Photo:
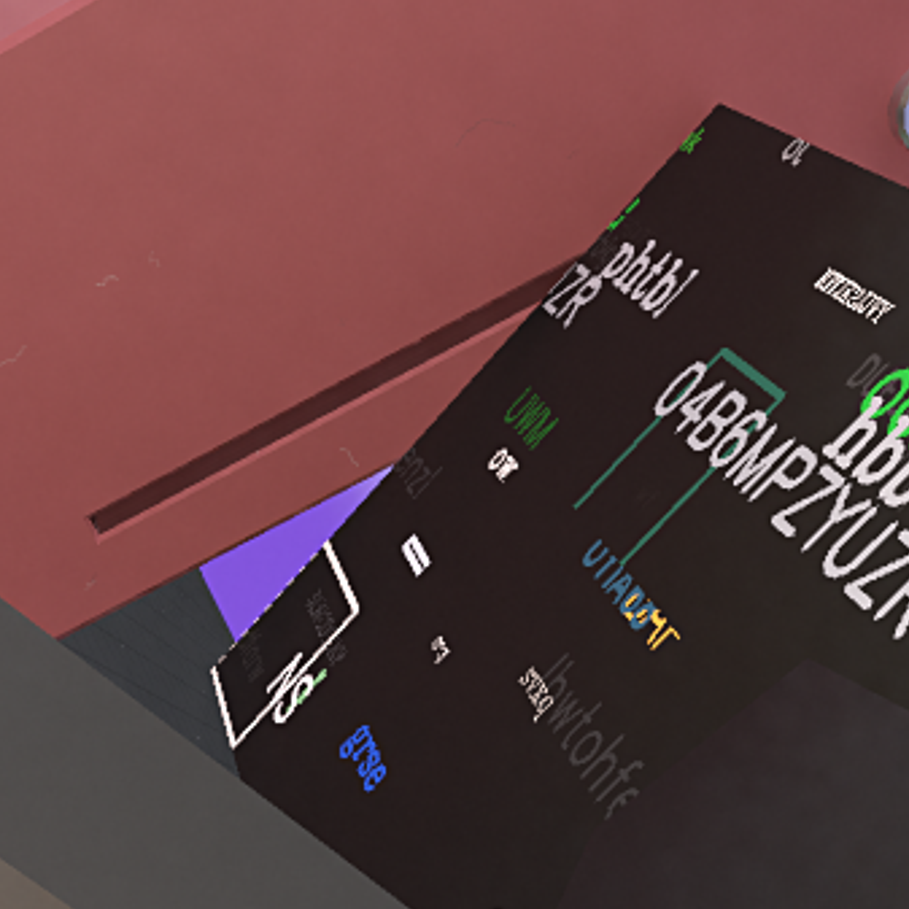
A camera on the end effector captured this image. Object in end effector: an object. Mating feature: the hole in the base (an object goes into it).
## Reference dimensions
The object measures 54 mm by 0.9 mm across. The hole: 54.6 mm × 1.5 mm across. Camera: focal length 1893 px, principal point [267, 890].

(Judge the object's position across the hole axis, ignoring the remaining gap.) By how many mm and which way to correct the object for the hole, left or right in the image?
2.2 mm left
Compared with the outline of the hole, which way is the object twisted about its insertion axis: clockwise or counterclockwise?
It's twisted counterclockwise.
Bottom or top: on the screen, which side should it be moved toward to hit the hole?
top
